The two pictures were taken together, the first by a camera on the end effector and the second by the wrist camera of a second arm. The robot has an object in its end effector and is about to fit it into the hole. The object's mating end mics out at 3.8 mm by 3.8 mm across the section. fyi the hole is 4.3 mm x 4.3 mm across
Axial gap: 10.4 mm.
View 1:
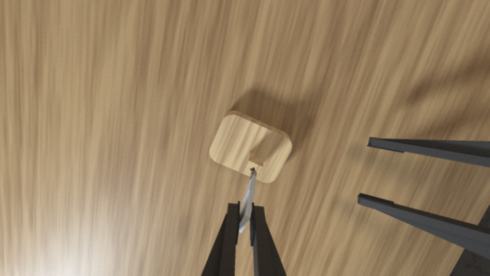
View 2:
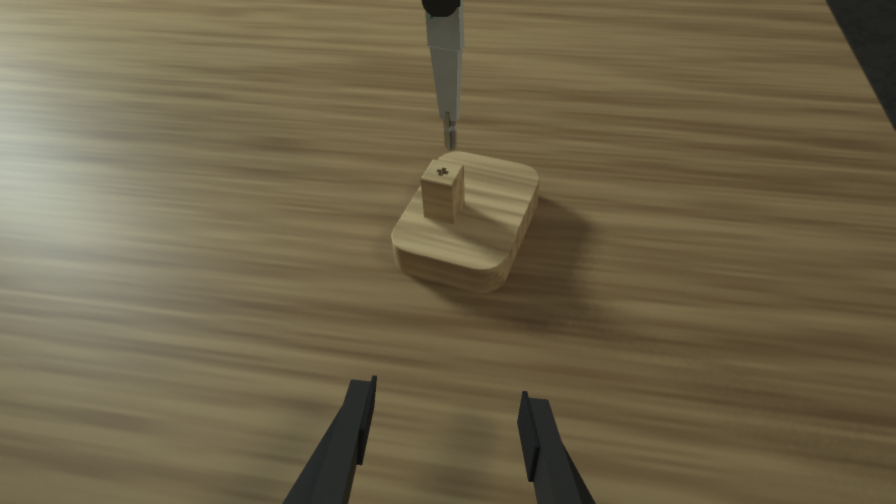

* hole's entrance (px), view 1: [252, 170]
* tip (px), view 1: [254, 171]
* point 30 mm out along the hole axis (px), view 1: [251, 189]
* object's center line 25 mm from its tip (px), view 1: [250, 189]
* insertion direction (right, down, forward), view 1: [0.06, -0.31, 0.95]
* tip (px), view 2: [451, 148]
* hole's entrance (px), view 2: [442, 171]
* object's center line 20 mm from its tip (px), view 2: [448, 93]
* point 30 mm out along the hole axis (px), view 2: [437, 94]
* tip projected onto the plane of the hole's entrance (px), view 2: [452, 173]
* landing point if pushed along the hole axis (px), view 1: [254, 165]
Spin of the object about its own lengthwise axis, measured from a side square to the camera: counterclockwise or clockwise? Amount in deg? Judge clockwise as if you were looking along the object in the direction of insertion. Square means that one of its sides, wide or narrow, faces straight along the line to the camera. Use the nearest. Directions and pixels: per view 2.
Can't tell exactly from this view: somewhere between 42° clockwise and 9° clockwise. A closer look or another angle would help.
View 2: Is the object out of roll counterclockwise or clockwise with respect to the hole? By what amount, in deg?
Hard to tell from this view: somewhere between 29° clockwise and 4° counterclockwise. I'd look again from closer, or from another side.
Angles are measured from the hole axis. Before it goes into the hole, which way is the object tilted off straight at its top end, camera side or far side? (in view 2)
Far side
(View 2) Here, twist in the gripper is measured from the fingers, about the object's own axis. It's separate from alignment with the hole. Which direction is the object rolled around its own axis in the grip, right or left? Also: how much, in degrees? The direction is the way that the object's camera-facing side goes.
Unclear from this view: probably between 41° left and 8° left. A closer look or another angle would help.
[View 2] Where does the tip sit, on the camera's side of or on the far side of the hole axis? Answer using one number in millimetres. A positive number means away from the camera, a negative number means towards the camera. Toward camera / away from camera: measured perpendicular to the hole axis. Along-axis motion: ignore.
-1
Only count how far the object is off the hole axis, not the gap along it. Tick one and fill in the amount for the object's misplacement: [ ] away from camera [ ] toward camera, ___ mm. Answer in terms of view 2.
Toward camera, 1 mm
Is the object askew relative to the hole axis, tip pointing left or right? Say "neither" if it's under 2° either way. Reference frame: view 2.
neither
